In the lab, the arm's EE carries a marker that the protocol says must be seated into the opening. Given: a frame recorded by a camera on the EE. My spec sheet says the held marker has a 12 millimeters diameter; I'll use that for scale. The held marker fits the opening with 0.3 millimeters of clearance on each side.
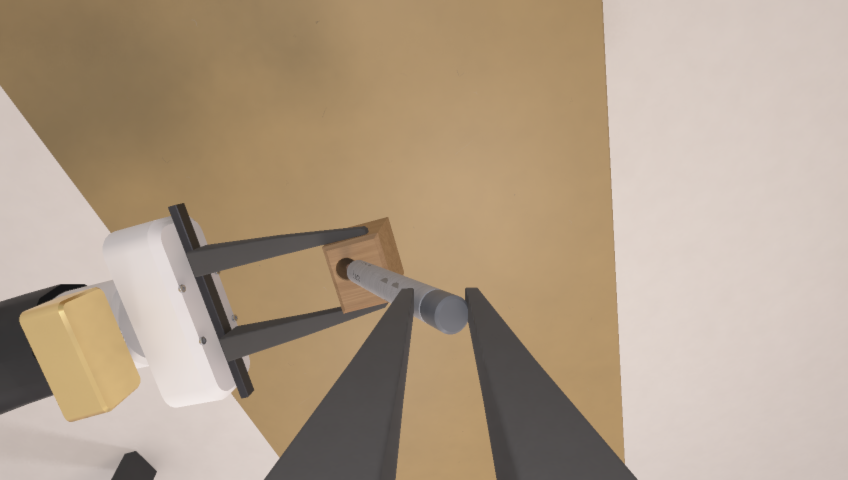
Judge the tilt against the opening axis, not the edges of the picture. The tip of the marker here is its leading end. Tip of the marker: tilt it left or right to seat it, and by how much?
Right by 25°
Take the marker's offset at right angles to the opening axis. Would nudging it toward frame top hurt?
Yes
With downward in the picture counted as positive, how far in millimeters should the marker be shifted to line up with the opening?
+1.8 mm
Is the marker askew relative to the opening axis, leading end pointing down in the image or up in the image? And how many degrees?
Down, 7°
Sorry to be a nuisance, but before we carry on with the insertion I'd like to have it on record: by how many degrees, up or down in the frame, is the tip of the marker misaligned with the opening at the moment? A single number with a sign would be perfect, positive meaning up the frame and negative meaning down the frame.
-7°
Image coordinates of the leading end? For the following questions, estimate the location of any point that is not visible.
(346, 266)
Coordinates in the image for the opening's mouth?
(346, 268)
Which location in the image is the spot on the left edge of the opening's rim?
(335, 268)
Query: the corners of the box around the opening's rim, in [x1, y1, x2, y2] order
[335, 258, 358, 279]
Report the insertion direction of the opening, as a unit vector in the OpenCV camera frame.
[0.02, -0.20, 0.98]
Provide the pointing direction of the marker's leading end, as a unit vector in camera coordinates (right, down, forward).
[-0.41, -0.06, 0.91]
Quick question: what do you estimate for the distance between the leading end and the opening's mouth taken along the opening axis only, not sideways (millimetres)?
0.4 mm
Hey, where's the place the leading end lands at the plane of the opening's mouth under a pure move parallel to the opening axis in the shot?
(346, 265)
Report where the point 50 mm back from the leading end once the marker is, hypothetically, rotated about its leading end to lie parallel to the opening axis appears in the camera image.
(325, 294)
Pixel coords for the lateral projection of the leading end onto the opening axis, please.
(346, 269)
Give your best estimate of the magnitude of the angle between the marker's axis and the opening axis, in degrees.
26°
